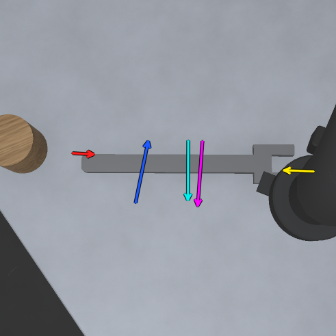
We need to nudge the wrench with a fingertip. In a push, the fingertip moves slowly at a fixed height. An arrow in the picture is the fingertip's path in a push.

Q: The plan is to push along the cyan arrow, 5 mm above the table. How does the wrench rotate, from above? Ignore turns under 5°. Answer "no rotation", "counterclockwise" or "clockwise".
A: counterclockwise
